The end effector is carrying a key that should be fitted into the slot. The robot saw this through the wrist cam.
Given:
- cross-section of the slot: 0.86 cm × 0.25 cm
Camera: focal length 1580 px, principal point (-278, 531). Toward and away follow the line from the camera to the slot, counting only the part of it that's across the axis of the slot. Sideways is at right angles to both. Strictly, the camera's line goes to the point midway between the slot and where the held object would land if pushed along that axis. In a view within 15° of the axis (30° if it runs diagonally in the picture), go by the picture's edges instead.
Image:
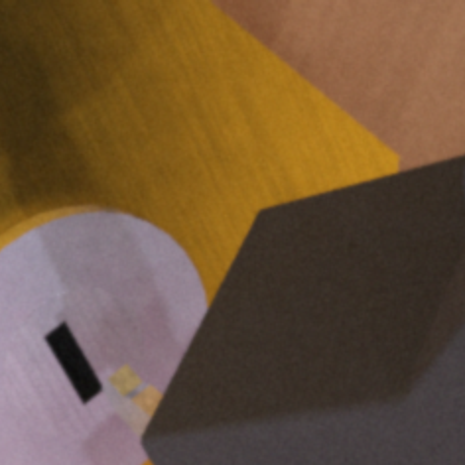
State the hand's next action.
It's lined up and straight, so push it straight in.
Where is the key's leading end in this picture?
(117, 391)
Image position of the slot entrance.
(74, 363)
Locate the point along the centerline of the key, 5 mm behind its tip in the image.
(147, 411)
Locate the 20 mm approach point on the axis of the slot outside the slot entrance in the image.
(195, 443)
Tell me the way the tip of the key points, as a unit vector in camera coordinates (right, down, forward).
[-0.29, -0.41, 0.86]
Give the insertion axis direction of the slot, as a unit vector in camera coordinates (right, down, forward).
[-0.29, -0.41, 0.86]
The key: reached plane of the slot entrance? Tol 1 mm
no
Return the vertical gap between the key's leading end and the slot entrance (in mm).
7.6 mm
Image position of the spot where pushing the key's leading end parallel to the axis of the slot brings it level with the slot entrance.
(74, 363)
